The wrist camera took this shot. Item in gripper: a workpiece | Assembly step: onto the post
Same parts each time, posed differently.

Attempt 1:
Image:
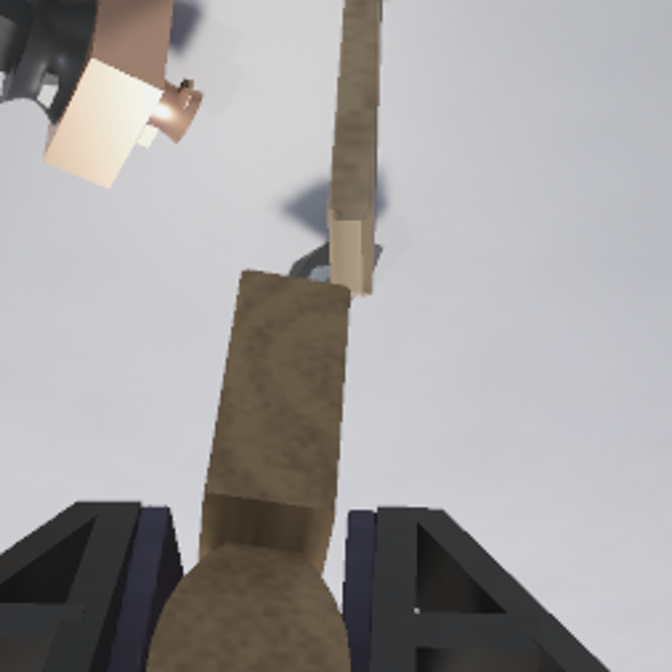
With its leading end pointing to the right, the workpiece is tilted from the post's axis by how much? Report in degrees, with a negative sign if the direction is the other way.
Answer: 1

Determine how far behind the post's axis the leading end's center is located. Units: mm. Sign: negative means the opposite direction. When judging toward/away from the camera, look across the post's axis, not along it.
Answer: -1.8
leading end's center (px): (286, 348)

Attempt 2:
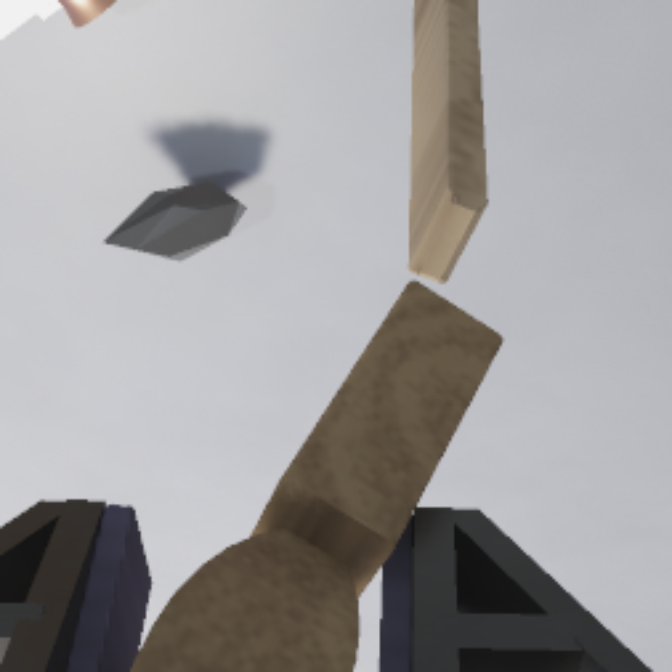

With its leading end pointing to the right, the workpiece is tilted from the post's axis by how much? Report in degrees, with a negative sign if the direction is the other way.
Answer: 19

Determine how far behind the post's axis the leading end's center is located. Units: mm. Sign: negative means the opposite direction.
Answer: -0.8
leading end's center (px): (422, 367)

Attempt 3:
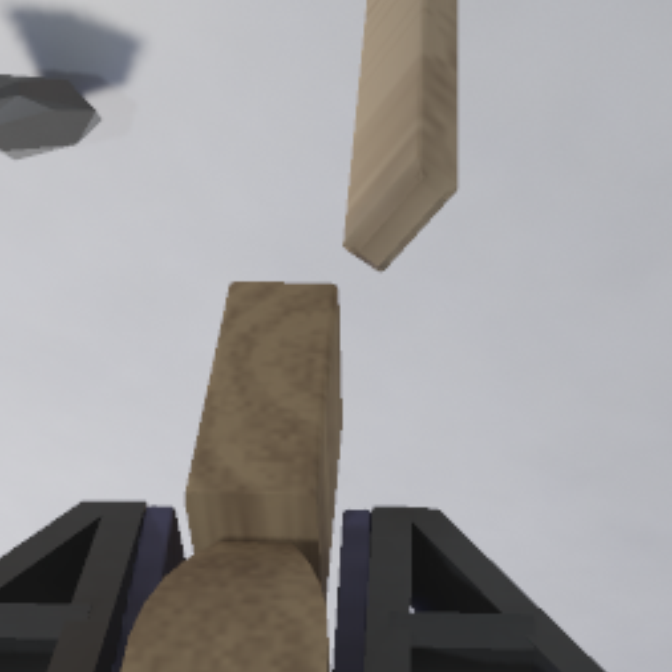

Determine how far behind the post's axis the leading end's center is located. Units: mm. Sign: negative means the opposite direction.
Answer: 10.9
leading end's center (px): (289, 356)

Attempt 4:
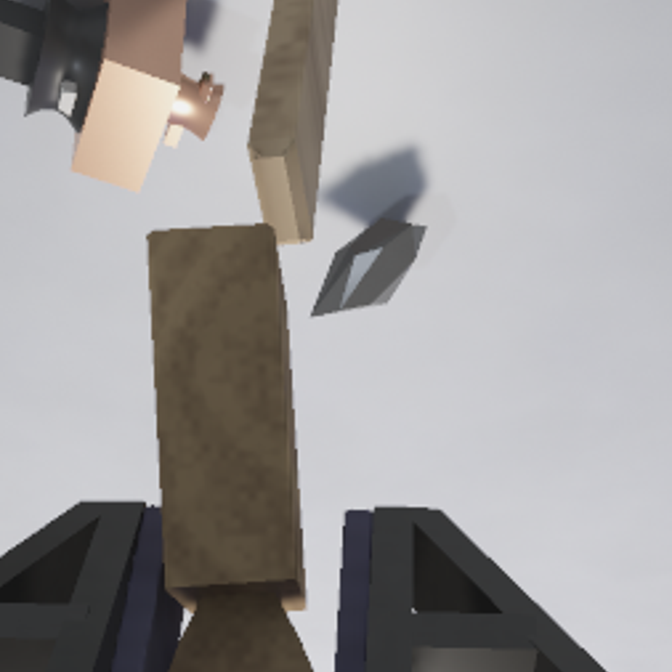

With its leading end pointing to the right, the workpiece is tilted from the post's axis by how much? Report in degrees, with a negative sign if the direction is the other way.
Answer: -12

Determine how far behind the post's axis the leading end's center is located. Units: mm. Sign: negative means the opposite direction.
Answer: -3.1
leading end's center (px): (222, 270)

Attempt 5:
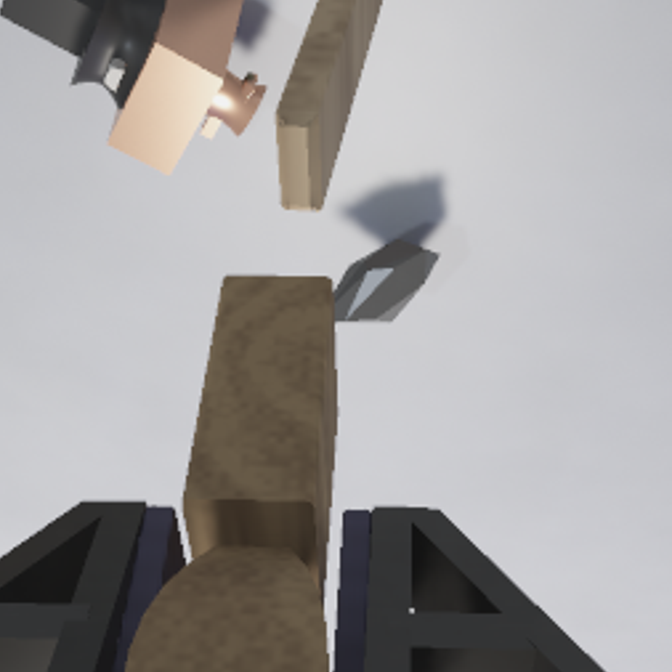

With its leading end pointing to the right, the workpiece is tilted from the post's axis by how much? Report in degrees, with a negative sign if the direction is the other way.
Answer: -6

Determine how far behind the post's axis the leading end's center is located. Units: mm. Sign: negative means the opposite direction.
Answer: 2.1
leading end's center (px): (283, 348)

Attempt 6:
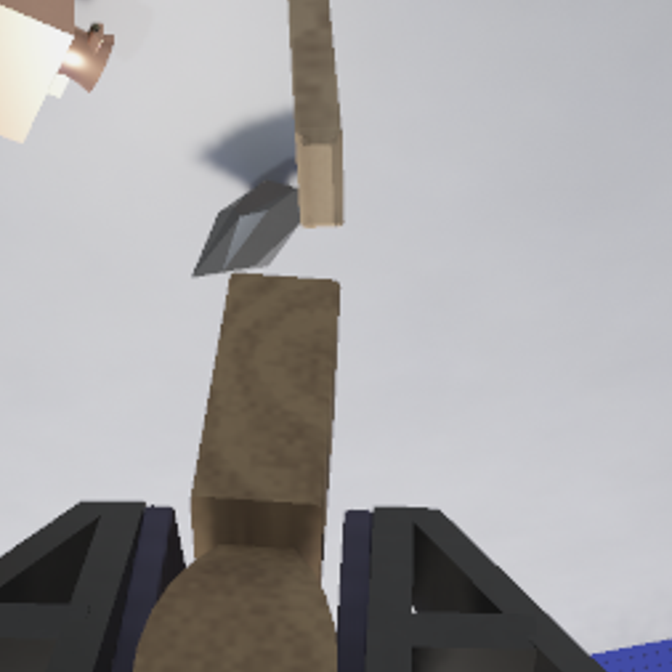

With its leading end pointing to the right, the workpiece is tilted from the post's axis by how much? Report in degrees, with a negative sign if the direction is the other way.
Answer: 6

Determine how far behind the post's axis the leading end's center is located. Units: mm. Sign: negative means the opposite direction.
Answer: 3.3
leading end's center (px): (285, 348)

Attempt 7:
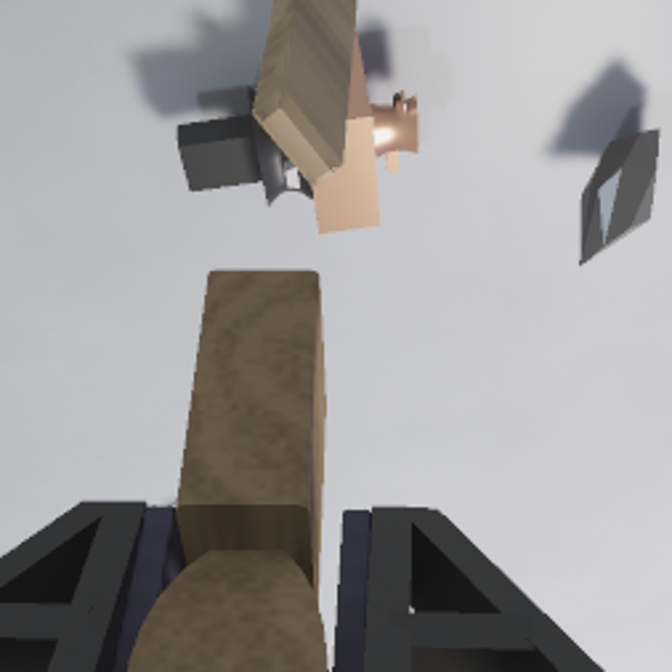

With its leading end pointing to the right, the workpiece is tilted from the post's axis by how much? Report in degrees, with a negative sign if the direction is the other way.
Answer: -2

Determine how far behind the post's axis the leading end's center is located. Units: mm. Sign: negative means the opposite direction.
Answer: -0.1
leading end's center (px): (270, 341)
